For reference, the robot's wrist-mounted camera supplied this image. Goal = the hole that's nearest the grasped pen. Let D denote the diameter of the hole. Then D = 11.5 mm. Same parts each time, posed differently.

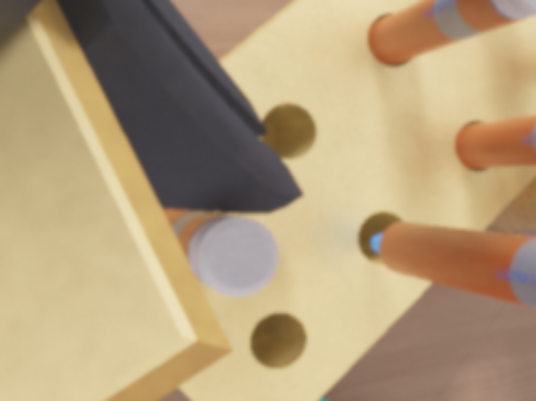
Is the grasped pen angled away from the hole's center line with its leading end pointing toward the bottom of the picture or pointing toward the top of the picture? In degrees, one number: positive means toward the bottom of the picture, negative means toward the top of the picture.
0
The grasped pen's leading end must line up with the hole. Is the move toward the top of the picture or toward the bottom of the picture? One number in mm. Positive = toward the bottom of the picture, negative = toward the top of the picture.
-1.2
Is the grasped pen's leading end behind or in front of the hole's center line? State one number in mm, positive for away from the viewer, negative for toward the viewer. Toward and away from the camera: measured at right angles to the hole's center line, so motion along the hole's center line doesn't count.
-3.2
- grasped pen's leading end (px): (370, 241)
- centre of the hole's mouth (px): (383, 238)
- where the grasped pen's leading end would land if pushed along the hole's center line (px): (368, 241)
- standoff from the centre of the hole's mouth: 1.3 mm

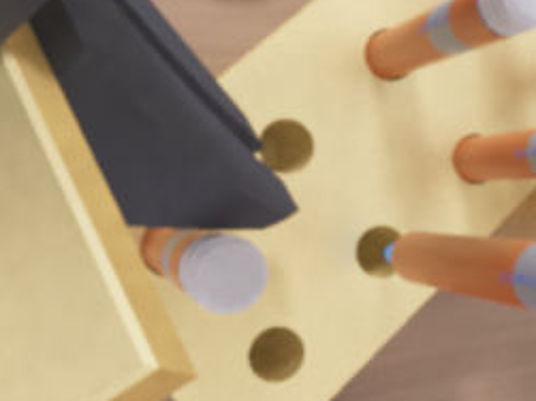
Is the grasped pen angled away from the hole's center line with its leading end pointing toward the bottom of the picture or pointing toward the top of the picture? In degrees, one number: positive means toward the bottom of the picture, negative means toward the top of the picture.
0
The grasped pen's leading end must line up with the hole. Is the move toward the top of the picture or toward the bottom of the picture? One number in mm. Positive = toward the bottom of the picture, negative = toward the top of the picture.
0.1
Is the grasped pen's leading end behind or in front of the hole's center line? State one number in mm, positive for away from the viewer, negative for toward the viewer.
-0.1
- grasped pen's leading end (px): (384, 252)
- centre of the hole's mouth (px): (381, 251)
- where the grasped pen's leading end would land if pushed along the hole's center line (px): (381, 251)
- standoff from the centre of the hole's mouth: 2.4 mm

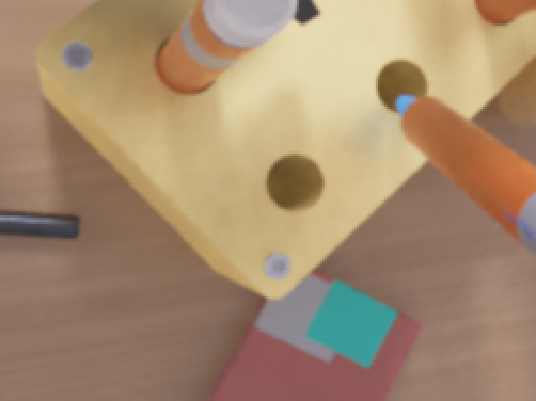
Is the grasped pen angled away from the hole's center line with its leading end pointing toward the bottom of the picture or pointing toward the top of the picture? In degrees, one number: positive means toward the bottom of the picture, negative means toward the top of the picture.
-19
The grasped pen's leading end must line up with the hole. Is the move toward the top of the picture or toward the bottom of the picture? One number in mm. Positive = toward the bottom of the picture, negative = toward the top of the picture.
-1.9
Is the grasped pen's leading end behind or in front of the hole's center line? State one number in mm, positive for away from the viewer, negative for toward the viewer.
-2.1
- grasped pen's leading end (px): (396, 97)
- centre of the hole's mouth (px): (402, 86)
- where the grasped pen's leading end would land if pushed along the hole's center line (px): (395, 97)
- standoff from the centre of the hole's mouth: 0.3 mm
